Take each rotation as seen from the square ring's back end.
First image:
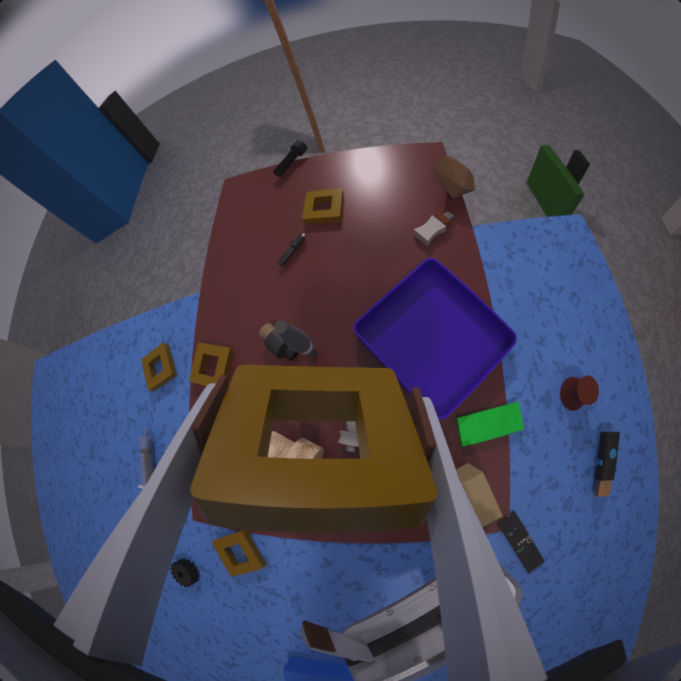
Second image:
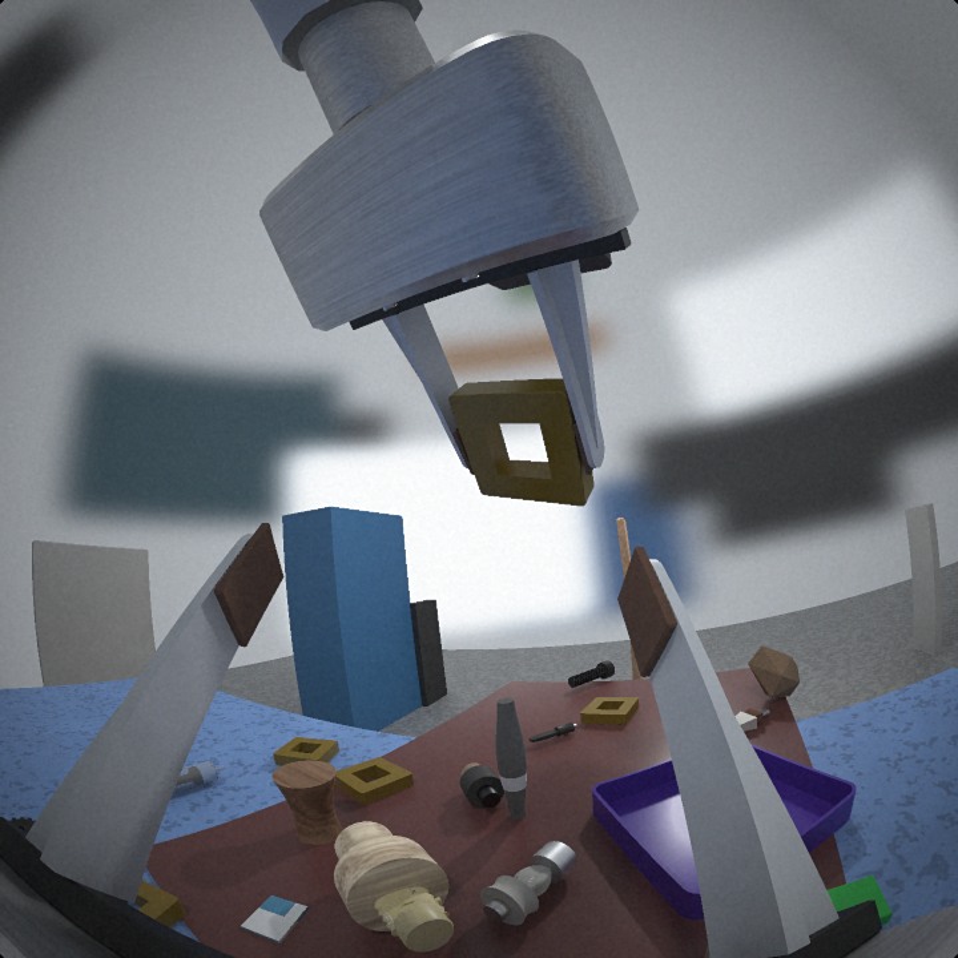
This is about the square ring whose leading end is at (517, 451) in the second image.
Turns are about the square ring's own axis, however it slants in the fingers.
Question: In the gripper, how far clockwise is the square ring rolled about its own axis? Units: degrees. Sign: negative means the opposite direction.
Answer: -5
